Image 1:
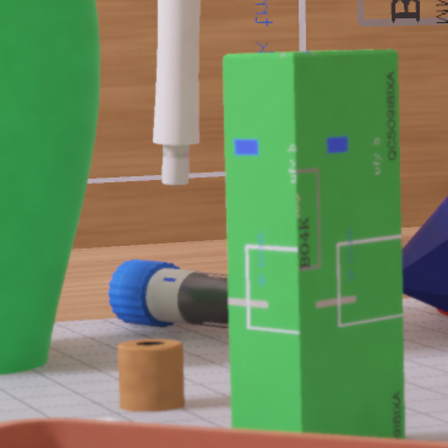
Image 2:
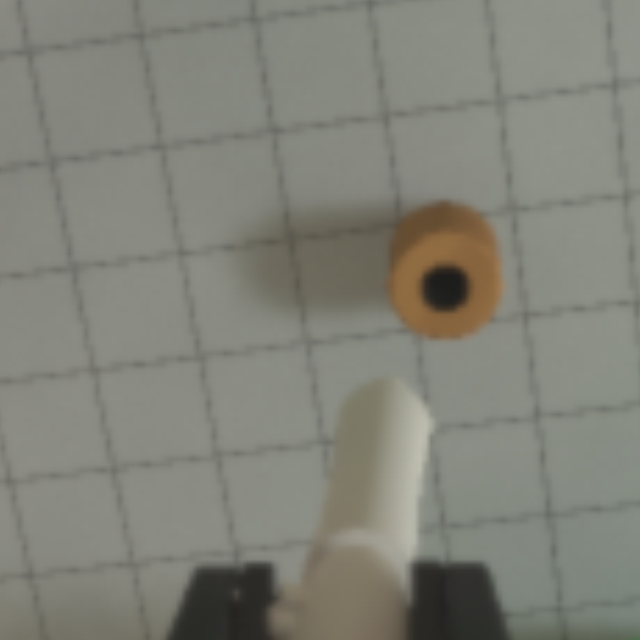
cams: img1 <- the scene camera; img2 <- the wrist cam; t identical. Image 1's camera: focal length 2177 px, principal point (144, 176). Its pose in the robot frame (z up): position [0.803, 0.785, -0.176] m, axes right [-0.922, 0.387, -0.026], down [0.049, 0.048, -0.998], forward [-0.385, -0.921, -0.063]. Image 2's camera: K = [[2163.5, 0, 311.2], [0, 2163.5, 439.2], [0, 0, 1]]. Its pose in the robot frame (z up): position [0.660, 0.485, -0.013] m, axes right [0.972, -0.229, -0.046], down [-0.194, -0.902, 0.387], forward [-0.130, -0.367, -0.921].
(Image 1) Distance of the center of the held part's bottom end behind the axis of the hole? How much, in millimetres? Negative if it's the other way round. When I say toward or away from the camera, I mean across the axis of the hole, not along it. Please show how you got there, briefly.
Image 1: tip at (175, 183), hole at (150, 343)
Image 2: tip at (387, 400), hole at (445, 288)
Let g be the gap along the axis, d the offset away from image 1's camera, and s the offset to the right in image 1
s ≈ 5.5 mm
In image 1 it looks 29.8 mm out along the axis: 0.99 g + 0.14 d = 29.8
In image 2 it looks 10.5 mm out along the axis: 0.32 g + 0.92 d - 0.21 s = 10.5
Solving: g = 29.8 mm, d = 2.3 mm
Answer: +2.3

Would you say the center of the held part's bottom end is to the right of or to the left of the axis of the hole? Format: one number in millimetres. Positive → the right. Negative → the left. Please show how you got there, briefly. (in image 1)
Tip at (175, 183), hole at (150, 343)
Gap along the axis ≈ 29.8 mm
Pushed straight in, it lands at (179, 341)
Its miss has a component of 29.1 px to the right
Scale that way ≈ 5.32 px/mm
Offset = 29.1 / 5.32 = 5.5 mm
Answer: +5.5

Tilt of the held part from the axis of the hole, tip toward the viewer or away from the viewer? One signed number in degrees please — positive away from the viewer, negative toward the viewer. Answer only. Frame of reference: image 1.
+4

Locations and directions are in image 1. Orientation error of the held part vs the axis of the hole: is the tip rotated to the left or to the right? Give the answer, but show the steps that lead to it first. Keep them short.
Tip at (175, 183)
30 mm back along its center line: (178, 23)
If it were straight, that would be at (171, 22)
The difference has a component of 7.4 px to the right
At about 5.37 px/mm, that's 7.4 / 5.37 = 1.4 mm
Its tail end leans asin(1.4 / 30) = 3° that way, so its tip points to the left
Answer: Left
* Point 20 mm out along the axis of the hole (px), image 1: (147, 237)
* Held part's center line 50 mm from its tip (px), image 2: (354, 607)
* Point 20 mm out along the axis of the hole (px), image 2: (447, 353)
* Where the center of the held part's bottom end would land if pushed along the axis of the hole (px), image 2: (391, 298)

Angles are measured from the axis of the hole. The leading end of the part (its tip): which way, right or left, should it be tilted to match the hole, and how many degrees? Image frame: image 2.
Left, 2°

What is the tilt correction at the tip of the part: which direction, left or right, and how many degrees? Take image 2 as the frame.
Left, 2°
